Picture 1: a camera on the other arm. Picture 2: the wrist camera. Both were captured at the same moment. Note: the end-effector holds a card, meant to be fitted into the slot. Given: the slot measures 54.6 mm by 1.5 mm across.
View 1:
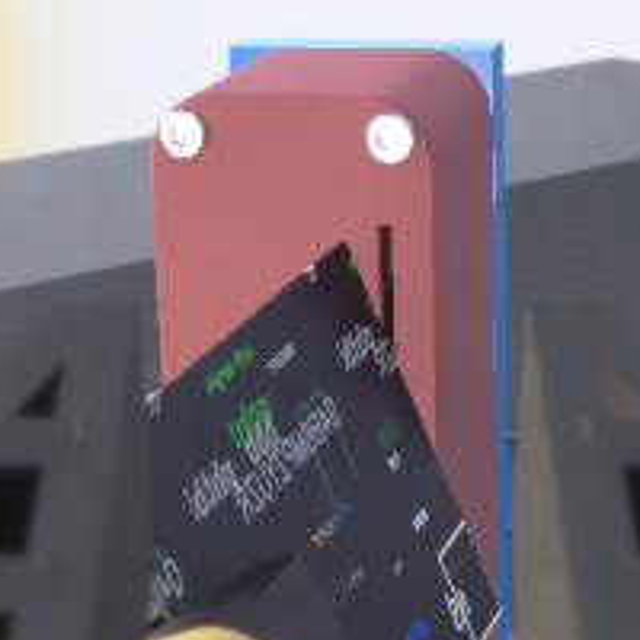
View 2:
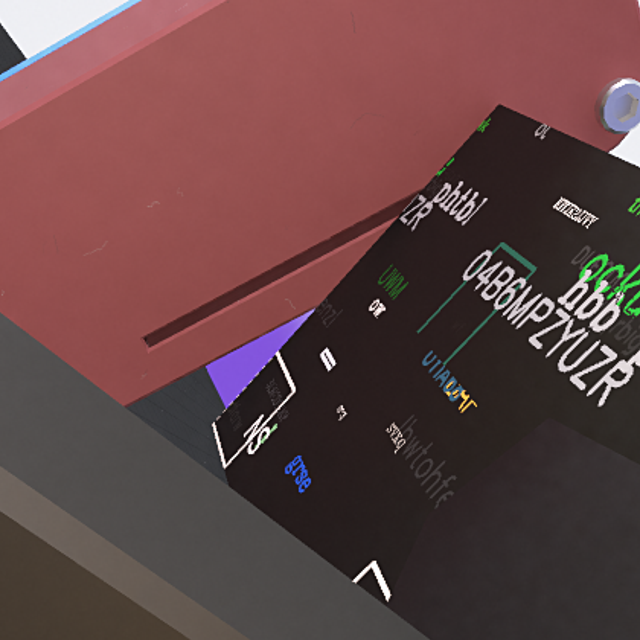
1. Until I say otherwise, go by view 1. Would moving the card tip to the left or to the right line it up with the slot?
Left
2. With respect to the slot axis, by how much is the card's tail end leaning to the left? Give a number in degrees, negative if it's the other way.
1
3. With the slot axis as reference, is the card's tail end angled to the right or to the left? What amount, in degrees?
Left, 1°
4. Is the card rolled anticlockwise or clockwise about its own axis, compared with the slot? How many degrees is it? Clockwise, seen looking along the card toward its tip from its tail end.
Anticlockwise, 22°
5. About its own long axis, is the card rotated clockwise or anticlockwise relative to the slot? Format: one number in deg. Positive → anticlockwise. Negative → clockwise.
22
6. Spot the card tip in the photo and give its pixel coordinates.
(422, 428)
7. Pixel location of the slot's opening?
(390, 427)
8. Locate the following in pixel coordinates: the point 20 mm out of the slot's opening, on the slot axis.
(351, 476)
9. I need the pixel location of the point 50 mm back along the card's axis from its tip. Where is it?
(310, 563)
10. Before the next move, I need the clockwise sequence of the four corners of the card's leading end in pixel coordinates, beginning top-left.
(344, 251), (350, 249), (498, 600), (492, 602)
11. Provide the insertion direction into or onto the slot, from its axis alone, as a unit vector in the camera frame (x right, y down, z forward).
[0.26, -0.31, 0.91]
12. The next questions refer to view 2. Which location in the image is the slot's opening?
(333, 245)
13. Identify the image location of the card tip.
(349, 275)
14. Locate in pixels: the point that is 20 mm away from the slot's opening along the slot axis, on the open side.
(371, 295)
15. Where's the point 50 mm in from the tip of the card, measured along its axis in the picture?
(469, 434)
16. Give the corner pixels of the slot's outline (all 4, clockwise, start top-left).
(149, 336), (521, 138), (525, 149), (154, 346)
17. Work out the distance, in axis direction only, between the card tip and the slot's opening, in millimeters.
0.4 mm
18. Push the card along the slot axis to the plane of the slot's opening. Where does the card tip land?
(348, 274)
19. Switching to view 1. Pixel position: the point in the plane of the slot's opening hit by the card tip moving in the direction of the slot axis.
(423, 427)
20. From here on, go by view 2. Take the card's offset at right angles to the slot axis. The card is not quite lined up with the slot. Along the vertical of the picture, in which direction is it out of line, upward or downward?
Downward
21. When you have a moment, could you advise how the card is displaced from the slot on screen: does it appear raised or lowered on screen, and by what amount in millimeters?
Lowered, 3.9 mm
